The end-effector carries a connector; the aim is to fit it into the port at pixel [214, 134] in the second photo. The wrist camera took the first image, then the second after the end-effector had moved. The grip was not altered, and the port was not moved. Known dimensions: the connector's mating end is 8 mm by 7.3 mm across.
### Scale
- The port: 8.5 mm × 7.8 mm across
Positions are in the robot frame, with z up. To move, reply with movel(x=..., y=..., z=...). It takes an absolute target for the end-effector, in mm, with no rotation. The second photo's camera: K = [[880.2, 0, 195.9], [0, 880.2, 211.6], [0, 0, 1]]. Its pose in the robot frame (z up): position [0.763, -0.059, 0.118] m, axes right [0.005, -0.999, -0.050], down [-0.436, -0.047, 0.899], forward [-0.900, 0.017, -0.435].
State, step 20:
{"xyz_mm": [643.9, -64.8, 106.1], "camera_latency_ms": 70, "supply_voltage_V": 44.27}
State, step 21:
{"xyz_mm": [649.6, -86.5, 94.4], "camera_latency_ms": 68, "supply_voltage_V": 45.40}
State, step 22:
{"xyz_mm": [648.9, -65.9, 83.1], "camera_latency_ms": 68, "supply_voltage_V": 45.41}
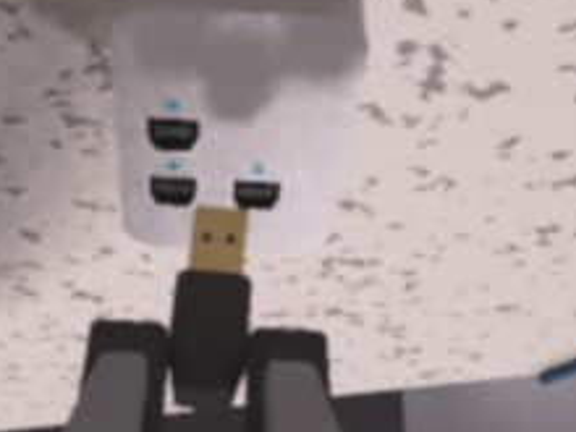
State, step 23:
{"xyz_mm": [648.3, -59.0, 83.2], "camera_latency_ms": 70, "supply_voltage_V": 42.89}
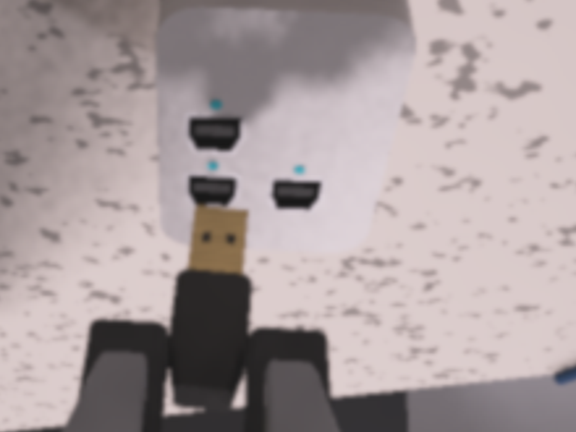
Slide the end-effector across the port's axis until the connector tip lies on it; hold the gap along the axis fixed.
movel(x=649.2, y=-57.4, z=83.0)
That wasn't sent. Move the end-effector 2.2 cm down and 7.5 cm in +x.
movel(x=723.3, y=-59.0, z=61.2)
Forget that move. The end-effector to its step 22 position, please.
movel(x=648.9, y=-65.9, z=83.1)
